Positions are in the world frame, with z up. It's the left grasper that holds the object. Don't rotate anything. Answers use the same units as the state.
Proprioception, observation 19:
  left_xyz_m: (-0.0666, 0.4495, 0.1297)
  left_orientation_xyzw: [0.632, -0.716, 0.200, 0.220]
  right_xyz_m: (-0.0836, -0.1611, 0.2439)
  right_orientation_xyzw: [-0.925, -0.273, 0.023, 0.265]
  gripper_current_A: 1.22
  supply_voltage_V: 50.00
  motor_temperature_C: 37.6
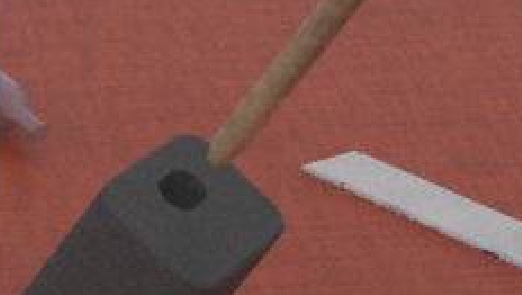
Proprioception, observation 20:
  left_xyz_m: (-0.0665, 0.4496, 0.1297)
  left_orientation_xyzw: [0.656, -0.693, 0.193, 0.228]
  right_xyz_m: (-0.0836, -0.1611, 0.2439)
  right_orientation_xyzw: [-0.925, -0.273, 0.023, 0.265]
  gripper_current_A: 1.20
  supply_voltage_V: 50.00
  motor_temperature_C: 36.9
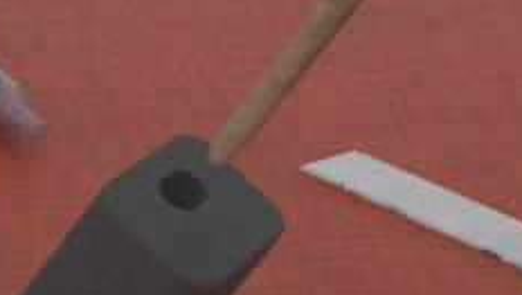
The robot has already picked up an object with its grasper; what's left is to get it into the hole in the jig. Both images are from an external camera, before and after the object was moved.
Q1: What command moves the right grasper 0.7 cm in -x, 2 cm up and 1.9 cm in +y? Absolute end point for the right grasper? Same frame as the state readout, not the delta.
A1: (-0.0906, -0.1421, 0.2639)
